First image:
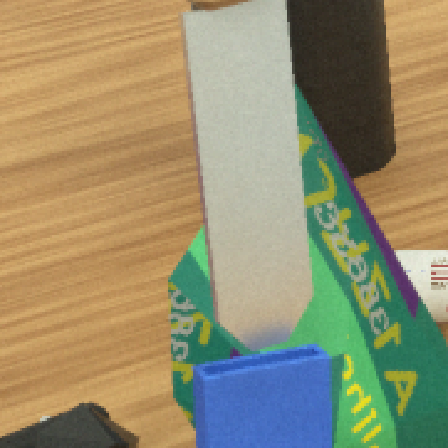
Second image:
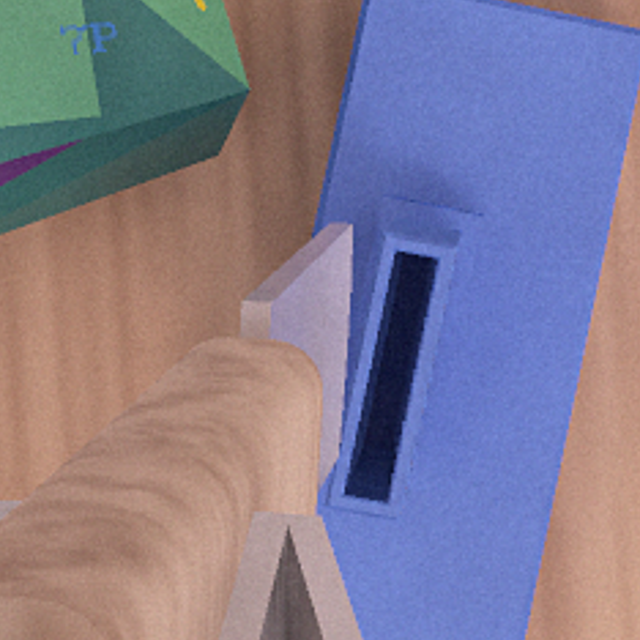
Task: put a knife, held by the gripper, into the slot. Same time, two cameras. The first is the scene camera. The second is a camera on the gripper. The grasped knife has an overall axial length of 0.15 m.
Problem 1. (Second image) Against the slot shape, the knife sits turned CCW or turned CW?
CCW

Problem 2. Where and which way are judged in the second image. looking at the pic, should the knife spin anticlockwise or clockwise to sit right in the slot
clockwise

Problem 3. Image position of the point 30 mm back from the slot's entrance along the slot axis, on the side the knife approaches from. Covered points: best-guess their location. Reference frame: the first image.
(256, 213)

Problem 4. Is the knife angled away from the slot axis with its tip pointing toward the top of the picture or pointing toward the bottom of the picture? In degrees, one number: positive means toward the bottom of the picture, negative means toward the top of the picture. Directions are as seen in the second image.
-3

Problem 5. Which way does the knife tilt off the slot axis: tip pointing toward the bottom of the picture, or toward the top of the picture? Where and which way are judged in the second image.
Up

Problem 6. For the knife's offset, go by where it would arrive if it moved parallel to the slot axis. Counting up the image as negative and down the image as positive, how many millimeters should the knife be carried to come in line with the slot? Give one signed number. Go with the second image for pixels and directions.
+4 mm

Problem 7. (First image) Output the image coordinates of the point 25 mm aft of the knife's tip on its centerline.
(255, 226)

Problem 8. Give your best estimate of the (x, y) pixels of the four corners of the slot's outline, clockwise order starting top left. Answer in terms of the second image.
(395, 250), (438, 258), (386, 503), (343, 495)

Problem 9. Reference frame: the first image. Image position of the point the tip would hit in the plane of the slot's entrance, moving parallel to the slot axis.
(268, 347)

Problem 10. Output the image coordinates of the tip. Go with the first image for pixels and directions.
(268, 345)

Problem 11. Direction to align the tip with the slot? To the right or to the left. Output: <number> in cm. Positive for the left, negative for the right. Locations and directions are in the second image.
-0.4

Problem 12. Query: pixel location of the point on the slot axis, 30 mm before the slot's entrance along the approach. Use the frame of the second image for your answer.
(378, 407)

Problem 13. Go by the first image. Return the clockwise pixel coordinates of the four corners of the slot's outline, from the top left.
(202, 366), (312, 346), (320, 353), (208, 374)

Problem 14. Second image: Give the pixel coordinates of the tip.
(343, 328)

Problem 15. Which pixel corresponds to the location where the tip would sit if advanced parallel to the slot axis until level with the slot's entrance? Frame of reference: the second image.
(343, 327)

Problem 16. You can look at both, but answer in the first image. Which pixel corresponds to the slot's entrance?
(261, 359)

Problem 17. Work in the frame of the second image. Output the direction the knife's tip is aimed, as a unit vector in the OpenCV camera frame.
[-0.05, 0.01, 1.00]

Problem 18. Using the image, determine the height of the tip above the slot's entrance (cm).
0.0 cm

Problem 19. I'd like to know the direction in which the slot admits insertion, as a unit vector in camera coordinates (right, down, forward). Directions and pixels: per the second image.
[-0.10, 0.07, 0.99]

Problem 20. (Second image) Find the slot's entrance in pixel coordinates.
(390, 376)

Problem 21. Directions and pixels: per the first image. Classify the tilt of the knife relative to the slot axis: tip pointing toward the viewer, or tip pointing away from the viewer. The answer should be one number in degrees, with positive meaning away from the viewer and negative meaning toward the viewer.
0
